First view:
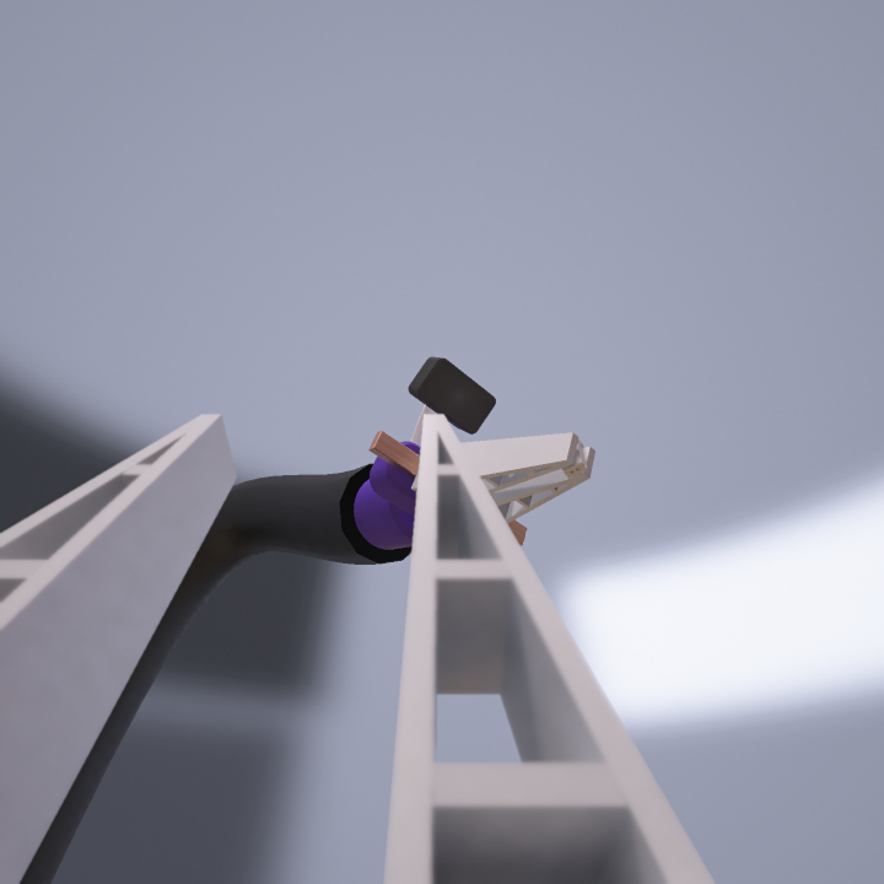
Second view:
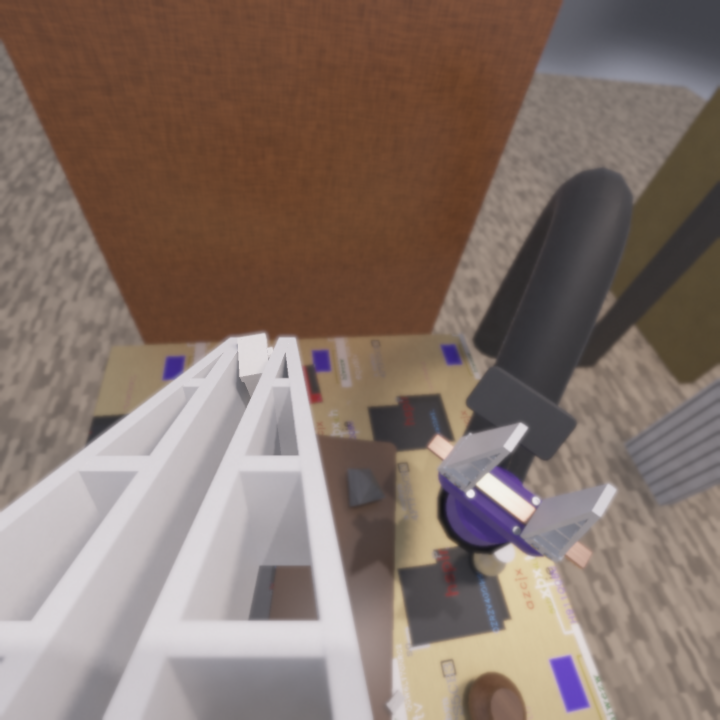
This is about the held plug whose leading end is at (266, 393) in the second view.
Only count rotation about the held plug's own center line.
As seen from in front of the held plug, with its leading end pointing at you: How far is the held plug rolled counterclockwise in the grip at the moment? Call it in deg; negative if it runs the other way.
-12.6
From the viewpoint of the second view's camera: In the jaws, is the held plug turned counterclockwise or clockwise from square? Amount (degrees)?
12.6 deg counterclockwise
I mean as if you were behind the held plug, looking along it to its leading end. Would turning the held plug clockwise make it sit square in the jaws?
yes
